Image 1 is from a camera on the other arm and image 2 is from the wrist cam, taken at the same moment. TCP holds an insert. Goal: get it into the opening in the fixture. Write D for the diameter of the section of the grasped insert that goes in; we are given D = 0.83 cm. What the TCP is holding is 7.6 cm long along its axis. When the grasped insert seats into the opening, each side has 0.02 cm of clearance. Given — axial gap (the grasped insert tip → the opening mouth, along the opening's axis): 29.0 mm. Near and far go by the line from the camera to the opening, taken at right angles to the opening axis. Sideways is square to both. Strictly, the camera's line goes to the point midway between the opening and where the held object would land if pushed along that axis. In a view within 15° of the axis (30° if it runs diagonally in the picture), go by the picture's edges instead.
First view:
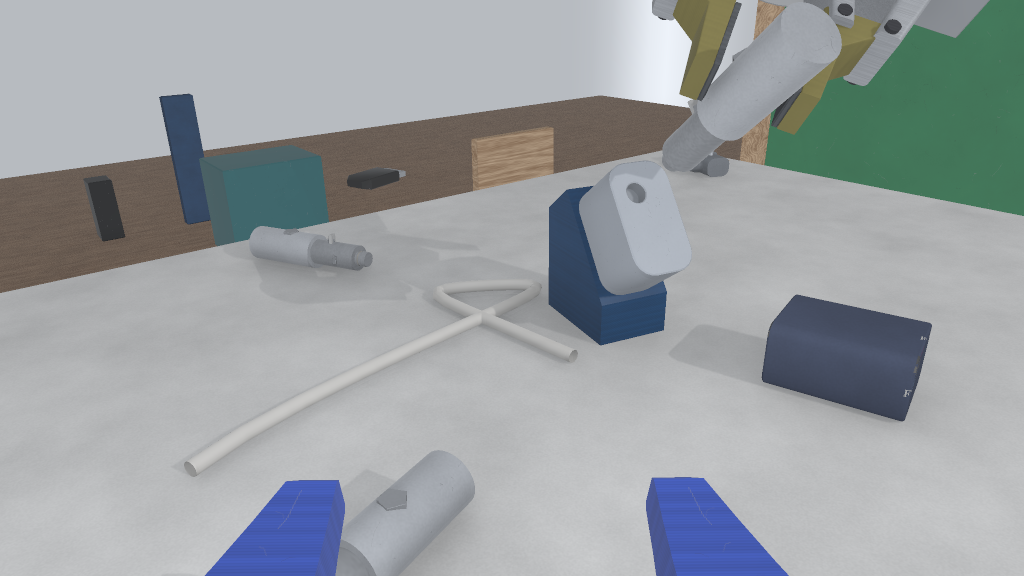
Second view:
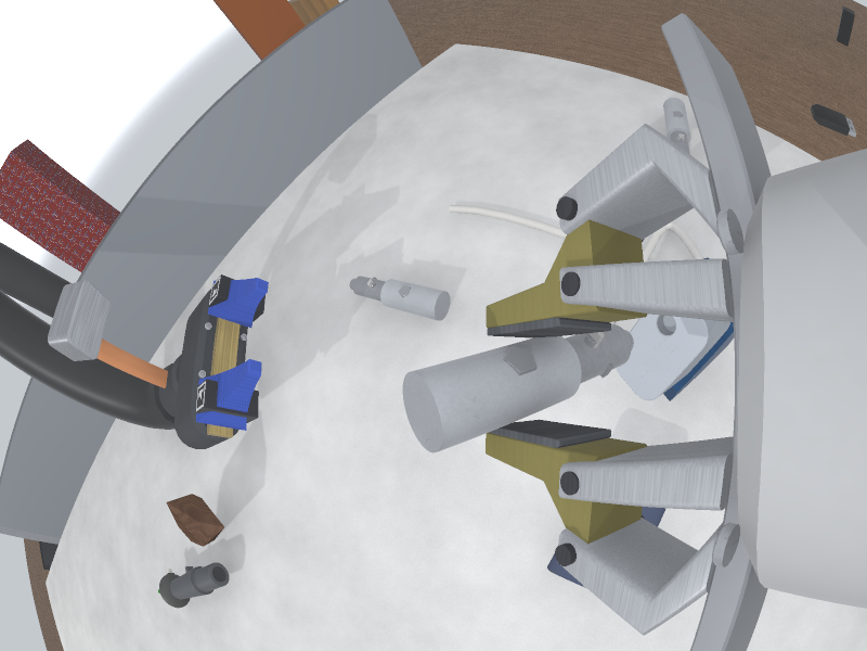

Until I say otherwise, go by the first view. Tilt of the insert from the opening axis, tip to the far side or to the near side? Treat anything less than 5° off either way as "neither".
neither
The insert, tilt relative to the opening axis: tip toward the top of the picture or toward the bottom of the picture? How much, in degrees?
2° down
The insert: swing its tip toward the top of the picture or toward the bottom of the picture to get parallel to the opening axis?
Up
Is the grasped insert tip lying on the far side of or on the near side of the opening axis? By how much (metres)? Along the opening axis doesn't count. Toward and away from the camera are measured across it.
0.0014 m to the near side
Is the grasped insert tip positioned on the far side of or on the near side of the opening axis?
Near side
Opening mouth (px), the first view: x=636, y=192
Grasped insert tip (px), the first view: x=671, y=161
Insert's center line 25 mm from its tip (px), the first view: x=708, y=128
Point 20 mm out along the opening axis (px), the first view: x=662, y=171
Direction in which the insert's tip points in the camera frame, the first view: [-0.28, 0.29, 0.92]
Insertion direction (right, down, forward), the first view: [-0.32, 0.27, 0.91]
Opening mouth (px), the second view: x=665, y=324
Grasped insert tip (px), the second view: x=624, y=341
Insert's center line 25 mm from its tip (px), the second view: x=577, y=359
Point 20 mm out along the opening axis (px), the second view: x=640, y=337
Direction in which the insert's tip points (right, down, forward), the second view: [0.86, -0.20, 0.46]
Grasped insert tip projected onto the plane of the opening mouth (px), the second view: x=663, y=321
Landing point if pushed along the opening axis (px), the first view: x=633, y=193
